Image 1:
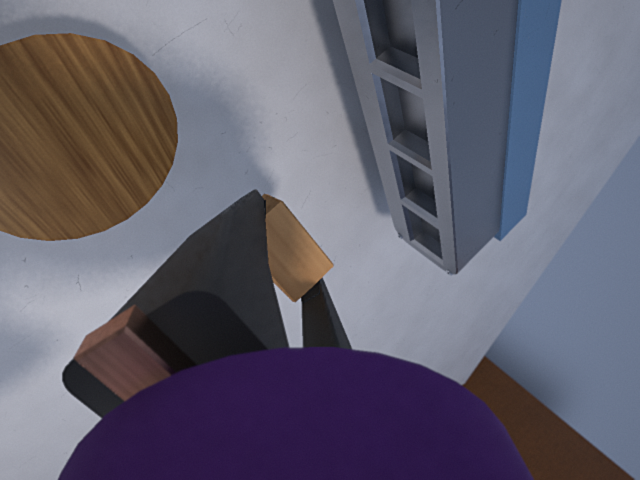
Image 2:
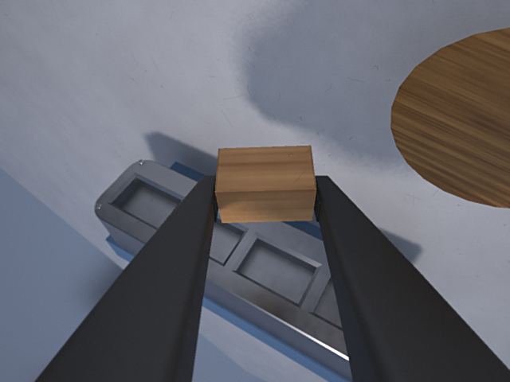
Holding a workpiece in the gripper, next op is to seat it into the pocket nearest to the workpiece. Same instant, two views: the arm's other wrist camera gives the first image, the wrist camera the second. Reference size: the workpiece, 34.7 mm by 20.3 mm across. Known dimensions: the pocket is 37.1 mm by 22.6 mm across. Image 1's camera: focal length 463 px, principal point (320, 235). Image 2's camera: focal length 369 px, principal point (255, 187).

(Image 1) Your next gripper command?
Twist the workpiece 30 deg clockwise, as seen from its tail end. Shift the workpiece 3 mm up in the image and 4 mm towards the camera. Then push it straight in.
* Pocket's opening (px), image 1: (403, 124)
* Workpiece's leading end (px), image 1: (300, 228)
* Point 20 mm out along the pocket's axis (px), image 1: (369, 154)
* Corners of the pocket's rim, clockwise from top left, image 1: (376, 78), (419, 100), (427, 165), (390, 142)
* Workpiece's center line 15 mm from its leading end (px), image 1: (272, 254)
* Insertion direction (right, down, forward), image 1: [0.72, -0.67, 0.18]
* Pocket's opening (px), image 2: (276, 267)
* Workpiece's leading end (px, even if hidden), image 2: (266, 201)
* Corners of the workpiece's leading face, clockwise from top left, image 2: (226, 183), (305, 181), (309, 220), (224, 222)
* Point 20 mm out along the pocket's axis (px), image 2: (276, 250)
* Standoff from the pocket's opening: 61 mm
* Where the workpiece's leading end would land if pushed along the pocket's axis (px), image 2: (267, 263)
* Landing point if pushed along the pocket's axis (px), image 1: (405, 132)
